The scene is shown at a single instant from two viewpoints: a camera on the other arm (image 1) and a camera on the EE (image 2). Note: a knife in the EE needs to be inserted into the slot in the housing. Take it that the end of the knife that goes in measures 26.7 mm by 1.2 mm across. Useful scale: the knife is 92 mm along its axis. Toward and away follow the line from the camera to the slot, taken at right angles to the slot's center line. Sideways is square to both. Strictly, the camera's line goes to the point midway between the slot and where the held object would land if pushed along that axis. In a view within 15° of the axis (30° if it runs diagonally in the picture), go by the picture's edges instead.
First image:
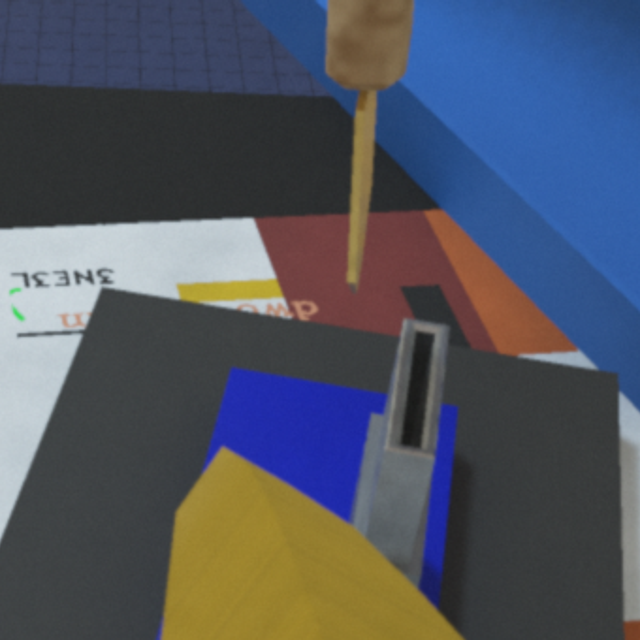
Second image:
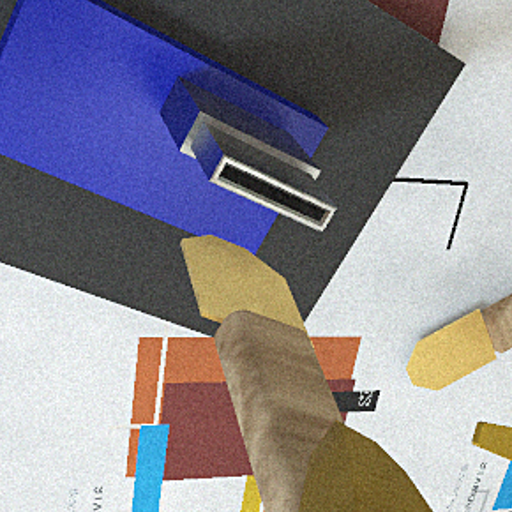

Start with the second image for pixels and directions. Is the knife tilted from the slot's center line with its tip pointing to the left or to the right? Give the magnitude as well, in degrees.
right, 5°

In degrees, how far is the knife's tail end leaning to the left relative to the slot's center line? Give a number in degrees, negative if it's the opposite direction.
5
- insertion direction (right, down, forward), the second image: [-0.31, -0.56, 0.77]
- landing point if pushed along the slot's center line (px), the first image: (347, 332)
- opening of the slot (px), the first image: (419, 383)
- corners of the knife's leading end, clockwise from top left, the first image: (358, 260), (362, 260), (356, 294), (352, 293)
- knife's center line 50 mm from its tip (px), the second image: (277, 382)

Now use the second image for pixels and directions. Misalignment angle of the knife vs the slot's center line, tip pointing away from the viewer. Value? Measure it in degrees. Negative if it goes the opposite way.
-4

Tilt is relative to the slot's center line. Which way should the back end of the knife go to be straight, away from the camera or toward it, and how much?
Toward the camera, 4 degrees.
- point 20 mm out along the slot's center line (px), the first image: (444, 272)
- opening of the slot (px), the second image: (275, 195)
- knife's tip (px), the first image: (357, 276)
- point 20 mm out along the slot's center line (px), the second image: (300, 232)
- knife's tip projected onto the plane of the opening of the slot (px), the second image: (217, 223)
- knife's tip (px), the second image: (227, 242)
